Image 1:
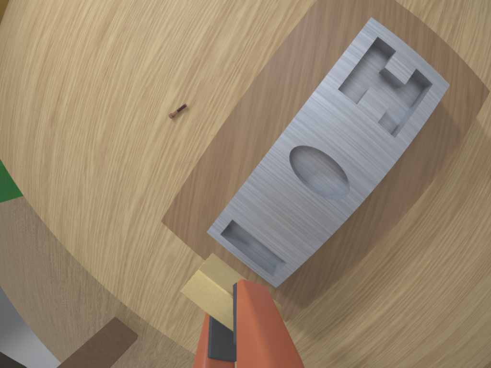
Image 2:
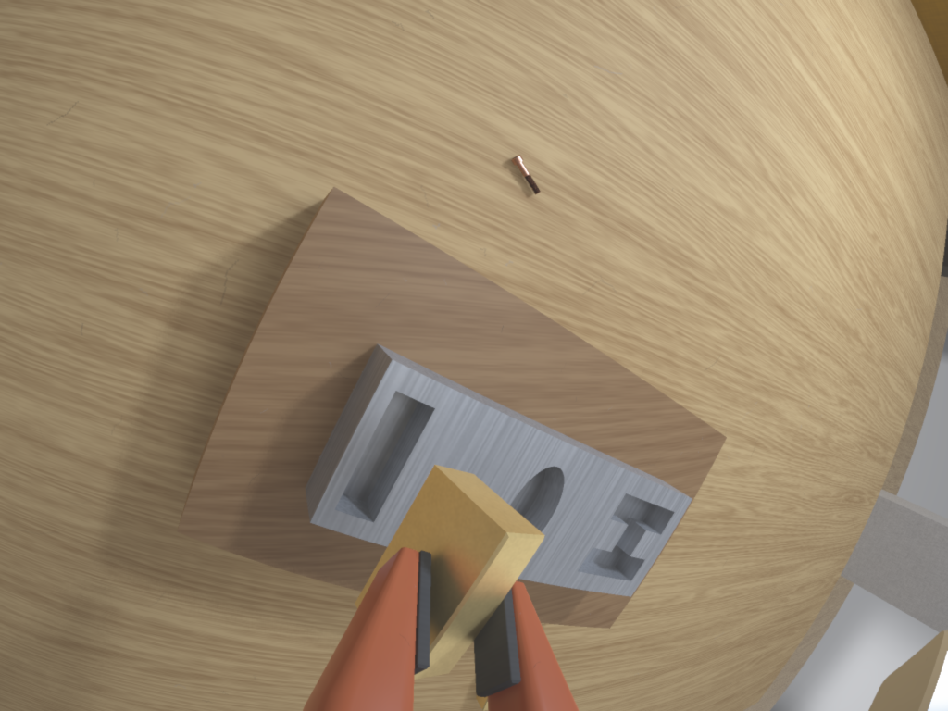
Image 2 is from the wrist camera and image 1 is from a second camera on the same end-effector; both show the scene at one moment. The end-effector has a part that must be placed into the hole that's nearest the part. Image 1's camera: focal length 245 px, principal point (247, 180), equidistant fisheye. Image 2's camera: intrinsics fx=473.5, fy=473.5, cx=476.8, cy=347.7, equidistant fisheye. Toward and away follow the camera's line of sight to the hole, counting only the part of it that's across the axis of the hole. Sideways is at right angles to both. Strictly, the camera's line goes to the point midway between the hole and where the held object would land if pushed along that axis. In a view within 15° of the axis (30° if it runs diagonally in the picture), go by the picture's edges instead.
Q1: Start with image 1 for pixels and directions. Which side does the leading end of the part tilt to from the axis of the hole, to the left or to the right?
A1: Left

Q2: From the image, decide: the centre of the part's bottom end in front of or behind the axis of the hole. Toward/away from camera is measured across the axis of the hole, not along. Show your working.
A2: Image 1: leading end at (238, 288), hole at (253, 249)
Image 2: leading end at (411, 540), hole at (383, 460)
Let g be the gap along the axis, d the offset away from image 1's camera, and s the offset to the right in image 1
s ≈ 3.4 mm
In image 1 it looks 19.2 mm out along the axis: 0.51 g + 0.86 d - 0.02 s = 19.2
In image 2 it looks 18.9 mm out along the axis: 0.47 g - 0.54 d + 0.7 s = 18.9
Solving: g = 36.2 mm, d = 0.9 mm
So: Behind

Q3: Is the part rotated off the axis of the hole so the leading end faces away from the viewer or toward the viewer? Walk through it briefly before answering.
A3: Leading end at (238, 288)
20 mm back along its center line: (233, 309)
If it were straight, that would be at (223, 316)
The difference has a component of 9.7 px toward the viewer
At about 1.73 px/mm, that's 9.7 / 1.73 = 5.6 mm
Its back end leans asin(5.6 / 20) = 16° that way, so its leading end points away from the viewer
So: Away

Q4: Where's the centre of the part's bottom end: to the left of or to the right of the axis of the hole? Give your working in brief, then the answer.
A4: Leading end at (238, 288), hole at (253, 249)
Gap along the axis ≈ 36.2 mm
Pushed straight in, it lands at (257, 253)
Its miss has a component of 5.8 px to the right
Scale that way ≈ 1.72 px/mm
Offset = 5.8 / 1.72 = 3.4 mm
So: Right
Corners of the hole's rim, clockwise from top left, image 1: (232, 219), (286, 263), (272, 276), (220, 234)
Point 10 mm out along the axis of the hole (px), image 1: (248, 257)
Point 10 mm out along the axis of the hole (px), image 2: (391, 476)
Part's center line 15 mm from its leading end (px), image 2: (448, 584)
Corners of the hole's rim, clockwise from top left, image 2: (395, 390), (435, 408), (373, 522), (334, 509)
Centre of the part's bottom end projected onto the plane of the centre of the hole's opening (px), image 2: (377, 470)
